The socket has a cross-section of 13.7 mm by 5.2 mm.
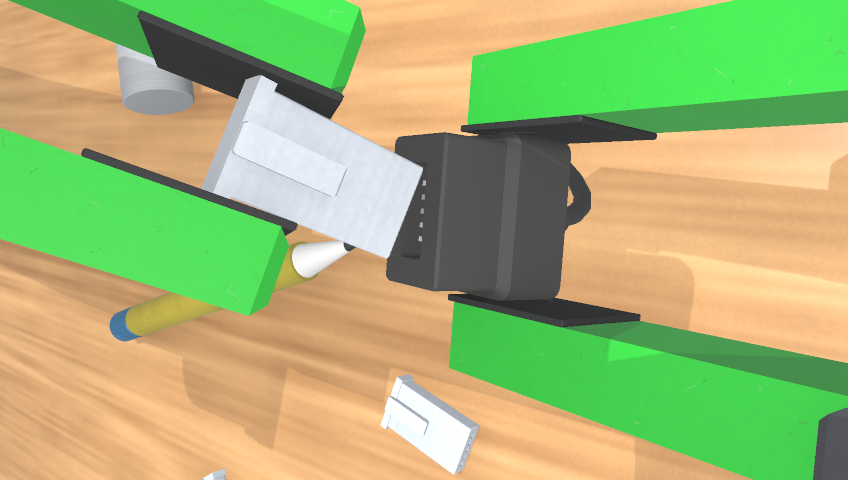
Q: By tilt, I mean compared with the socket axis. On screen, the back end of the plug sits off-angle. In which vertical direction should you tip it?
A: Down
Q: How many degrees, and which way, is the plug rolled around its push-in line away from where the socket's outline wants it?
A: 6° clockwise.
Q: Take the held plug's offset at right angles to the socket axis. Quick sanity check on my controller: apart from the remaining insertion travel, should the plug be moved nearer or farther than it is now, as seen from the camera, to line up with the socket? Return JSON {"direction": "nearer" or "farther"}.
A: {"direction": "farther"}
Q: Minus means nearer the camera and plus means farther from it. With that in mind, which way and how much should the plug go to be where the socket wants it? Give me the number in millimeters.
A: +3 mm
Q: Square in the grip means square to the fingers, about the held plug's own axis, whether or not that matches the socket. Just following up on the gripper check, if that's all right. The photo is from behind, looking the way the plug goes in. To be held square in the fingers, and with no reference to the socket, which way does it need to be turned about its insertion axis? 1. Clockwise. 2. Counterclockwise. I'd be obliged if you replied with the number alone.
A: 2
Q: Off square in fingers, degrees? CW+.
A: +6°
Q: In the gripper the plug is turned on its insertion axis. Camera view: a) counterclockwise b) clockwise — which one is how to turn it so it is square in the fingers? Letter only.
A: a
